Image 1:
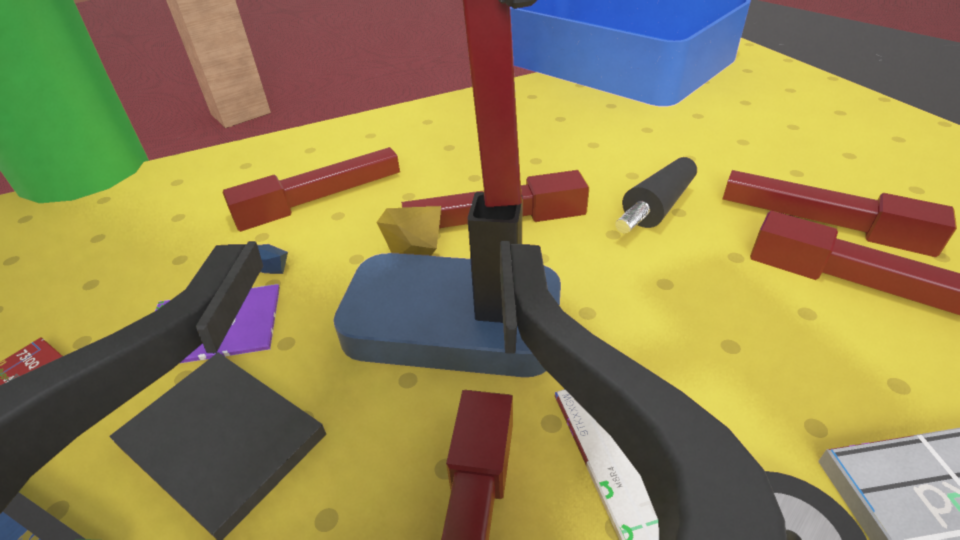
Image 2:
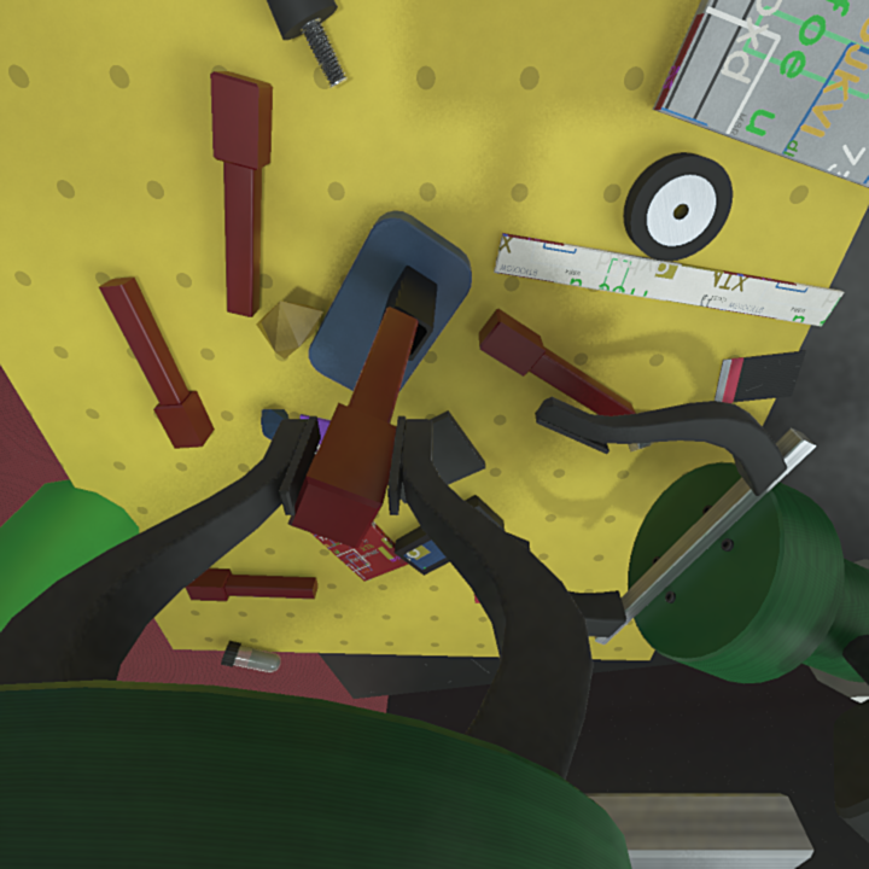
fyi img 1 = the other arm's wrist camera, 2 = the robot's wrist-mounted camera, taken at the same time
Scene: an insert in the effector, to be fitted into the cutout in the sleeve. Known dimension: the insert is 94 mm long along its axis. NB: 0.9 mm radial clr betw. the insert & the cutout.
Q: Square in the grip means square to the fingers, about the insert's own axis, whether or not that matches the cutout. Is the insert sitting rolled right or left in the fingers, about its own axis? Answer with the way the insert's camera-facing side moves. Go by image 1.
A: Left
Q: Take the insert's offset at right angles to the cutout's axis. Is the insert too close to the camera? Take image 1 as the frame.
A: No.
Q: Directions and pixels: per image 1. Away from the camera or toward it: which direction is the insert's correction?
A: Toward the camera.
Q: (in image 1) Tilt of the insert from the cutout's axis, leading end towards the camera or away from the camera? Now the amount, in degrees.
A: Towards, 2°
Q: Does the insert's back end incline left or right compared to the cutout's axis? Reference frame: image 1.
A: Left
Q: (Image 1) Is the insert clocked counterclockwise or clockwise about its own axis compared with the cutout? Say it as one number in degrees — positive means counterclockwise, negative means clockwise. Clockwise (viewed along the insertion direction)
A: 8
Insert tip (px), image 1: (503, 195)
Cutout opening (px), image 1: (495, 206)
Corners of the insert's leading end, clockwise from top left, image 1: (485, 187), (520, 184), (522, 204), (485, 206)
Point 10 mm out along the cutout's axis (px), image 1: (494, 181)
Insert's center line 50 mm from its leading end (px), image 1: (490, 44)
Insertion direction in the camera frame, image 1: [0.05, 0.75, 0.66]
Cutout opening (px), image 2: (404, 334)
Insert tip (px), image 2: (397, 327)
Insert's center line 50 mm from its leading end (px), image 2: (371, 404)
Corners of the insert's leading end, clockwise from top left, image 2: (388, 306), (419, 320), (406, 347), (376, 333)
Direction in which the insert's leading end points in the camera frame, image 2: [0.08, -0.62, 0.78]
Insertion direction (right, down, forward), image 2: [0.02, -0.60, 0.80]
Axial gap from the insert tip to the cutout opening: 2.1 mm
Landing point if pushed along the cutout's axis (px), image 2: (398, 324)
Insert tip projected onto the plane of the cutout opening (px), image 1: (503, 200)
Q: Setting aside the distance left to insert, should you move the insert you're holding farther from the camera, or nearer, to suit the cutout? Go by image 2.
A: Farther
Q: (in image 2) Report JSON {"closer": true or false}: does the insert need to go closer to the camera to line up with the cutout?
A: {"closer": false}
